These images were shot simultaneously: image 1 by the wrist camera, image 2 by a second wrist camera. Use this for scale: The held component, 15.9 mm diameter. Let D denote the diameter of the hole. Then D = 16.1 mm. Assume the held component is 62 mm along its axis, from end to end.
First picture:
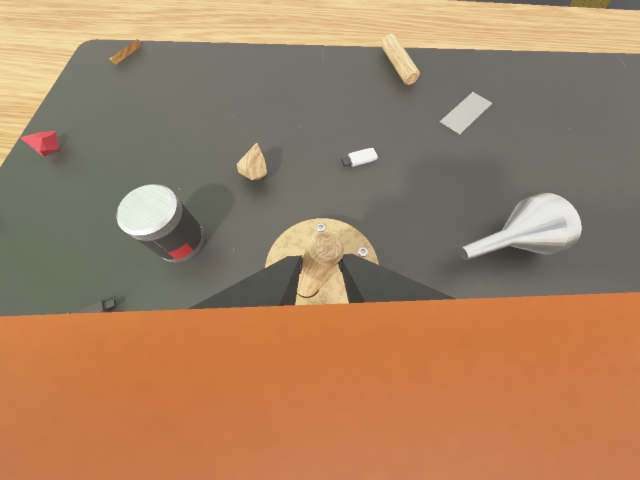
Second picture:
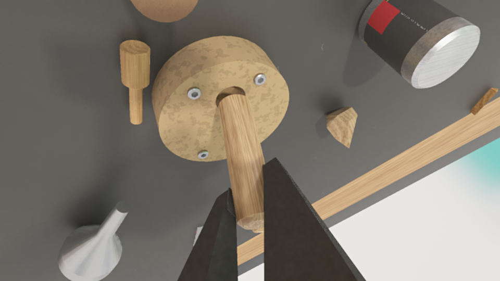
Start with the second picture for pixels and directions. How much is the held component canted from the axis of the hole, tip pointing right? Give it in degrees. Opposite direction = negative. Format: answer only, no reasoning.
12
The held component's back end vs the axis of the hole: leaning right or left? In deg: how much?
Left, 12°
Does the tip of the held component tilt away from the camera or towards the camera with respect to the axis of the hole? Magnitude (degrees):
Towards, 2°
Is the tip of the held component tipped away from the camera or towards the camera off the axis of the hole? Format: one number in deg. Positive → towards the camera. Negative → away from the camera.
2
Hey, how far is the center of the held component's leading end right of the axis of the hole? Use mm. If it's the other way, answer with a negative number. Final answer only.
0.6
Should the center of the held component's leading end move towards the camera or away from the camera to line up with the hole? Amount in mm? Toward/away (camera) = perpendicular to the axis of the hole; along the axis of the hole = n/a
Away, 0.5 mm
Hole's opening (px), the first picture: (307, 285)
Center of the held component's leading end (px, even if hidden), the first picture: (305, 284)
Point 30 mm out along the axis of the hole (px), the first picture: (304, 270)
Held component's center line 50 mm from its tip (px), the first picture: (321, 256)
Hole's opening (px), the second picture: (230, 98)
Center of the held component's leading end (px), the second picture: (233, 102)
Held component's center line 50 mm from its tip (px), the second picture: (252, 195)
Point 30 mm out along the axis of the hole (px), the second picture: (252, 142)
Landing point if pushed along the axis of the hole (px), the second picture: (231, 97)
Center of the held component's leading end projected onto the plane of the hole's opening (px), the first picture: (306, 285)
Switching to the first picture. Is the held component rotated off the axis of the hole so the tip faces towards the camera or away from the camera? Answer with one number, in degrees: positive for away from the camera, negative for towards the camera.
3
